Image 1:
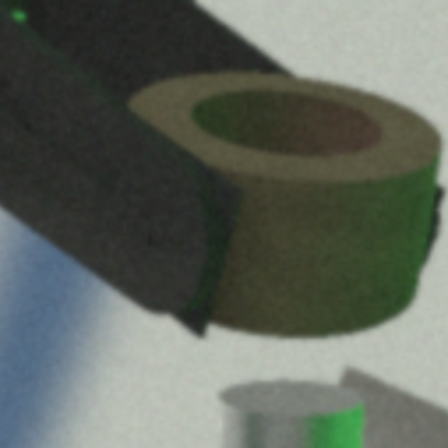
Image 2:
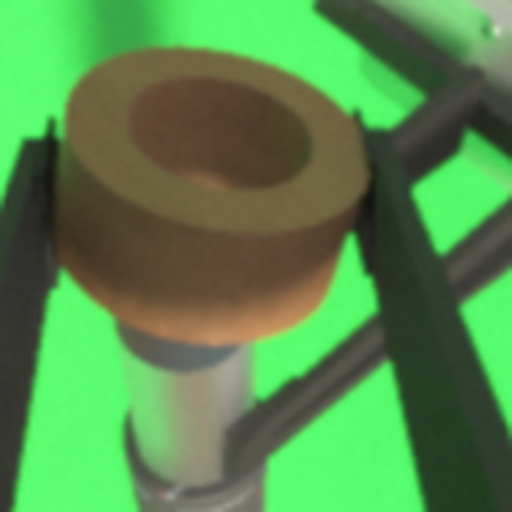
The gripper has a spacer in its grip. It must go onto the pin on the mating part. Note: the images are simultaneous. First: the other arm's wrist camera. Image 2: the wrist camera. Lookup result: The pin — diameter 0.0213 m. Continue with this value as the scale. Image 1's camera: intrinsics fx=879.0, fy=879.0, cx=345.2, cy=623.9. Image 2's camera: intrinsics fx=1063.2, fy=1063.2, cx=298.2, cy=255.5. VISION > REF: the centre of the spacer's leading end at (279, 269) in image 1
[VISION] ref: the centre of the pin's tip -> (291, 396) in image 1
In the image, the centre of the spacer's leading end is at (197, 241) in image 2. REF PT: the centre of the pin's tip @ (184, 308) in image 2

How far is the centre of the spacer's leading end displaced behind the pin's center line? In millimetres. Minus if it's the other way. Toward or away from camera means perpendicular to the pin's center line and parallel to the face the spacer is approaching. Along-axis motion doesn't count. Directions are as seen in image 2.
-0.3
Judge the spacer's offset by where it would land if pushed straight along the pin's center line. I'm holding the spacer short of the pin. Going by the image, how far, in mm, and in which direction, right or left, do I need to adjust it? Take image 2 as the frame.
2.5 mm, left
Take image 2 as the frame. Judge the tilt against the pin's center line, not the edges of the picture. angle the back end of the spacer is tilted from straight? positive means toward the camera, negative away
-14°
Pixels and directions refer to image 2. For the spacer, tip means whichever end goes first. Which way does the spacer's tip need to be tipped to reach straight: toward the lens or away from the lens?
Away from the lens, by 14°.
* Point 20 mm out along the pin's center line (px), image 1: (292, 249)
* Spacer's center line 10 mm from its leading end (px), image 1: (284, 193)
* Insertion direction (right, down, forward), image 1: [-0.04, 0.88, 0.47]
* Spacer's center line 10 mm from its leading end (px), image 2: (209, 183)
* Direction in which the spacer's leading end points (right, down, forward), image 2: [-0.22, 0.73, 0.64]
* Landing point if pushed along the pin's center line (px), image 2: (201, 308)
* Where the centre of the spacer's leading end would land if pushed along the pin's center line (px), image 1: (279, 399)
